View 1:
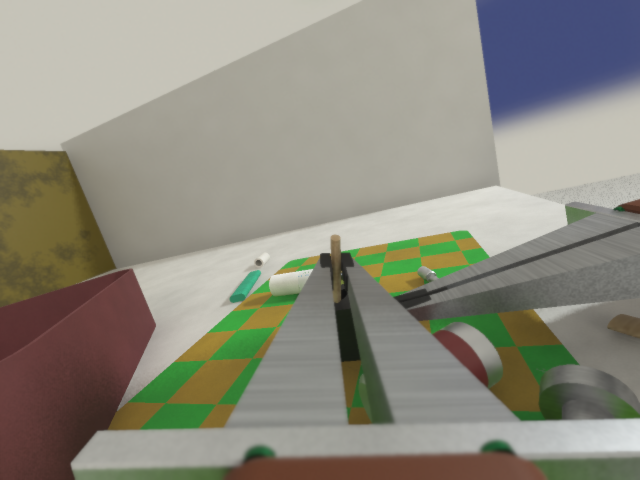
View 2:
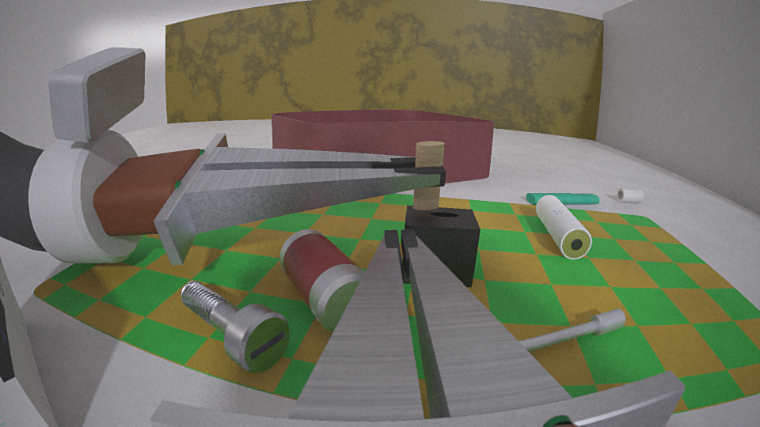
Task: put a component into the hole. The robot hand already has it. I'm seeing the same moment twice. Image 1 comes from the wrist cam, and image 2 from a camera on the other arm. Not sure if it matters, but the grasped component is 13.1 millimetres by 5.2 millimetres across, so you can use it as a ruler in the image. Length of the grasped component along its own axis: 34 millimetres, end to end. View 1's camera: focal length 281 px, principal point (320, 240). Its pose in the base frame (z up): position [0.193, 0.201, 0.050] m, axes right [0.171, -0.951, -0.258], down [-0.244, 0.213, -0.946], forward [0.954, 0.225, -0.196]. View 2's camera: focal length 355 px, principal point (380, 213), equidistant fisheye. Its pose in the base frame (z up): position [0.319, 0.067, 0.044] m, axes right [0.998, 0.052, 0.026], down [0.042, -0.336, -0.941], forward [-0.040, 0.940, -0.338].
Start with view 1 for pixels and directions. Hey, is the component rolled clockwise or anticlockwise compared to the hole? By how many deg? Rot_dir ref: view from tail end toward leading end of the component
anticlockwise, 13 degrees

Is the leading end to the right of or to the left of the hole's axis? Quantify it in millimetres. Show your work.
Leading end at (336, 297), hole at (341, 294)
Gap along the axis ≈ 3.0 mm
Pushed straight in, it lands at (337, 302)
Its miss has a component of 5.7 px to the left
Scale that way ≈ 1.75 px/mm
Offset = 5.7 / 1.75 = 3.3 mm
Final answer: left, 3.3 mm

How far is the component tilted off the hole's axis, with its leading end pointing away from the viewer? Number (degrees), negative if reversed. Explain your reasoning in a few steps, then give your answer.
If it were straight, the component would be seen about 67° from end-on
It's seen about 63° from end-on
Its tail end leans 67 - 63 = 4° toward the viewer, so its leading end points away from the viewer
Final answer: +4

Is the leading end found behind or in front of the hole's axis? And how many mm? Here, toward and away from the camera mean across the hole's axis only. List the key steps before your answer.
View 1: leading end at (336, 297), hole at (341, 294)
View 2: leading end at (425, 207), hole at (444, 214)
Let g be the gap along the axis, d the offset away from view 1's camera, and s the offset to the right in view 1
s ≈ -3.3 mm
In view 1 it looks -0.7 mm out along the axis: 0.92 g + 0.39 d = -0.7
In view 2 it looks -9.5 mm across the axis (right is positive): 0.93 d + 0.36 s = -9.5
Solving: g = 3.0 mm, d = -8.9 mm
Final answer: in front, 8.9 mm

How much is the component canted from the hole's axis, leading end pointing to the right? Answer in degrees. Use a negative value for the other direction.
-13

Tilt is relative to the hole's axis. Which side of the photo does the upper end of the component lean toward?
The right.
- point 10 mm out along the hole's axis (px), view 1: (337, 278)
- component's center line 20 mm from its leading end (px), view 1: (335, 263)
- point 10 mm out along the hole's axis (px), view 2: (446, 195)
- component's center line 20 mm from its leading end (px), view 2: (428, 171)
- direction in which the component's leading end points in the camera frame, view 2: [0.00, 0.83, 0.55]
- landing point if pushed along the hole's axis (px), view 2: (425, 212)
